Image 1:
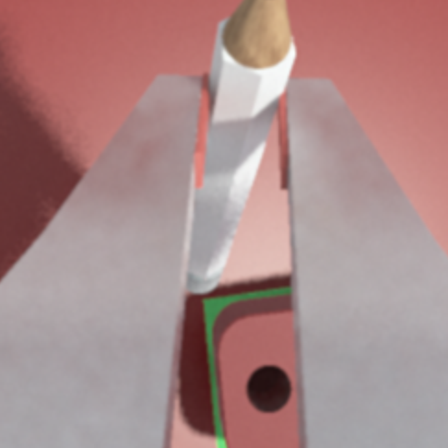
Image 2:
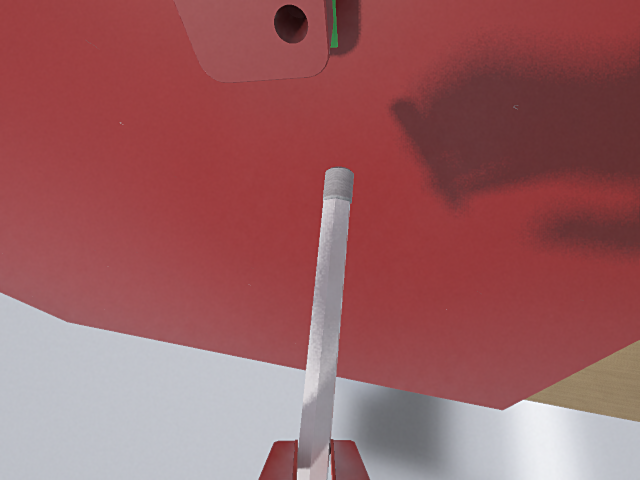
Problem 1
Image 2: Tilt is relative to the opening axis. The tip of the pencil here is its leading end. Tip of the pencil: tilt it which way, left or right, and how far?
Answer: 2° to the right
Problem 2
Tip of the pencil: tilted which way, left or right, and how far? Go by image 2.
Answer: 2° to the left
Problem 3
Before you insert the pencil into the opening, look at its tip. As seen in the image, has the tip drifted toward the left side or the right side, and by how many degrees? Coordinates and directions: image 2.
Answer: The left side, 2 degrees
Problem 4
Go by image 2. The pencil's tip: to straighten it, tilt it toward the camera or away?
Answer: Away, by 22°.
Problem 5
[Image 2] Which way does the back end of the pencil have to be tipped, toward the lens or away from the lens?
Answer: Toward the lens
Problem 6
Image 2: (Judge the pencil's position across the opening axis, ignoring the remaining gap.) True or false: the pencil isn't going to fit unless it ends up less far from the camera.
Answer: True
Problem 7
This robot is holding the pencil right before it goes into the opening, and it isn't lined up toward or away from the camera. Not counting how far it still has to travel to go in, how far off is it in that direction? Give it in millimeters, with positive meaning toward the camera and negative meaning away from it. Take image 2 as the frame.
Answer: -31.2 mm
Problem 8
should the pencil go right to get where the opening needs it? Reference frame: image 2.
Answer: no
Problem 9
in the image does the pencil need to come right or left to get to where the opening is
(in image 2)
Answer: left
